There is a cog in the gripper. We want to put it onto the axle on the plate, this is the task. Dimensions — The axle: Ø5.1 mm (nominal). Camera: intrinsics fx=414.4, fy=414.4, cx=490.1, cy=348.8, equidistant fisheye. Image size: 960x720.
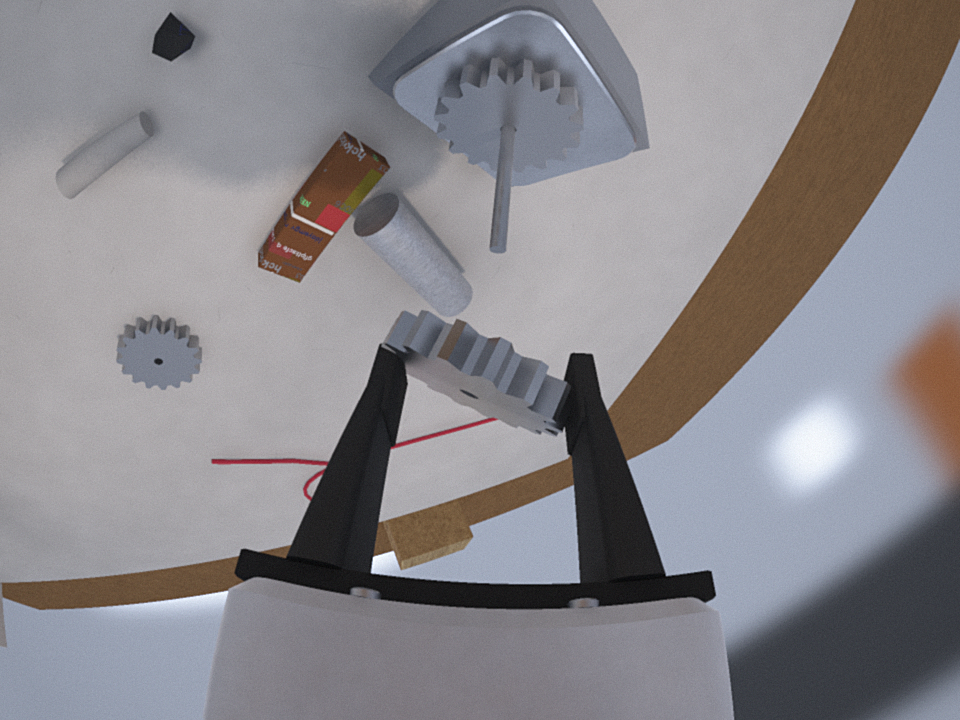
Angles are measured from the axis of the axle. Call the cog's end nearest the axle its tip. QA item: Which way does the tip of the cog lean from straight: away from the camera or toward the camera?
The tip leans 6° away from the camera.

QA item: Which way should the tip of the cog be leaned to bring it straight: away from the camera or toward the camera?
The tip should be leaned 6° toward the camera.

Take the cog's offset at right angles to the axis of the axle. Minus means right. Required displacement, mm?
-1.1 mm

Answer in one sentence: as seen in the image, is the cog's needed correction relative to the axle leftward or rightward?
Its needed correction is rightward.

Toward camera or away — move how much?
3.2 mm away from the camera.

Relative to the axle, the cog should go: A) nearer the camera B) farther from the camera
B

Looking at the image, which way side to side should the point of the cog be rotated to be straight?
Left

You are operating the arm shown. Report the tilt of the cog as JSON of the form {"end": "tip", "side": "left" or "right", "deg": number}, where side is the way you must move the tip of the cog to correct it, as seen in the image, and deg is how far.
{"end": "tip", "side": "left", "deg": 20}

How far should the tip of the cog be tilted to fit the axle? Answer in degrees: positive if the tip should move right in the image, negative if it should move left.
-20°
